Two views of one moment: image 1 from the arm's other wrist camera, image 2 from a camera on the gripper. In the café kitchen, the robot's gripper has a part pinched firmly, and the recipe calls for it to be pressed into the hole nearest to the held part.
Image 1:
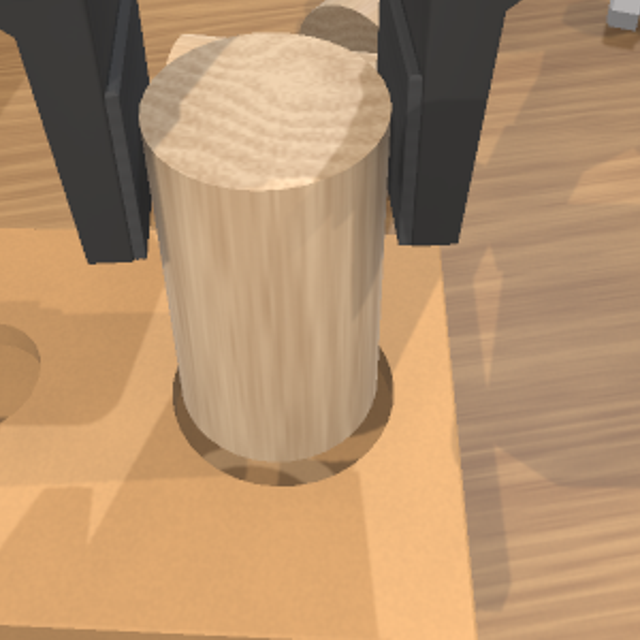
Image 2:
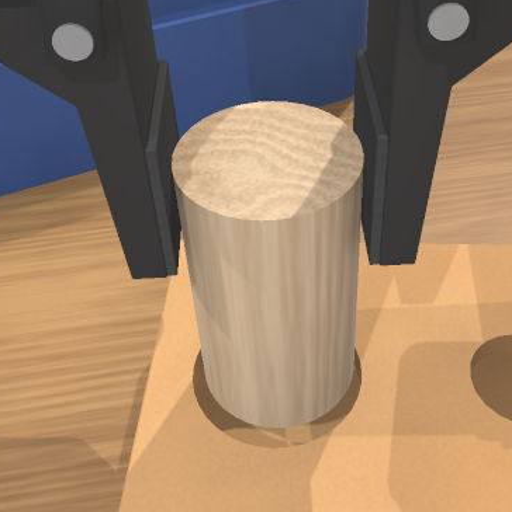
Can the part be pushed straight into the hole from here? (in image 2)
Yes. It's lined up and straight, so slide it straight in.
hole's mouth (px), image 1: (282, 385)
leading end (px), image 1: (278, 374)
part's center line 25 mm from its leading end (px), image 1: (272, 259)
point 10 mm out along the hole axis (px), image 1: (280, 343)
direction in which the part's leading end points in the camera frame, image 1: [0.04, 0.77, 0.64]
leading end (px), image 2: (278, 361)
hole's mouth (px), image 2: (276, 370)
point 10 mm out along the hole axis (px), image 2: (275, 338)
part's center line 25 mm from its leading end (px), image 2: (273, 273)
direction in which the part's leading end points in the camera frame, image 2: [0.04, 0.77, 0.64]
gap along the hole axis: 3 mm
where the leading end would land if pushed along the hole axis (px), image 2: (279, 370)
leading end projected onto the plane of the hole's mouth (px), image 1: (279, 385)
